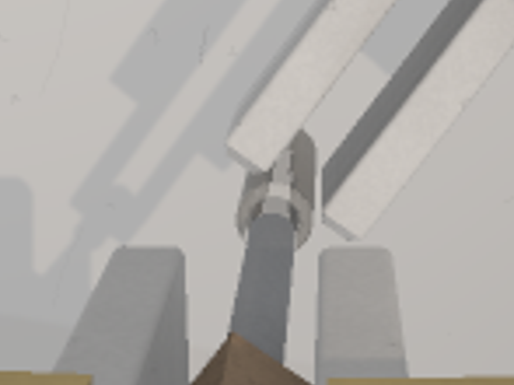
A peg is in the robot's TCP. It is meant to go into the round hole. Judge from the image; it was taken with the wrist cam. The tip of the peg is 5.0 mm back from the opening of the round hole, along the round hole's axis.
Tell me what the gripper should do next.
It's lined up and straight, so push it straight in.
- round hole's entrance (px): (274, 221)
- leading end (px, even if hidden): (272, 233)
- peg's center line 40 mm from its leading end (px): (251, 369)
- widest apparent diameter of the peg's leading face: 39 px
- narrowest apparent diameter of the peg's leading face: 37 px
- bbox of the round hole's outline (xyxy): [250, 198, 298, 244]
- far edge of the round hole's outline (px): (270, 244)
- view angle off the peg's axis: 18.8°
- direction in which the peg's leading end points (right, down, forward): [0.03, -0.18, 0.98]
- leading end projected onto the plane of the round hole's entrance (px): (274, 221)
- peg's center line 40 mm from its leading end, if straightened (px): (251, 369)
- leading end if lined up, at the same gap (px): (272, 233)
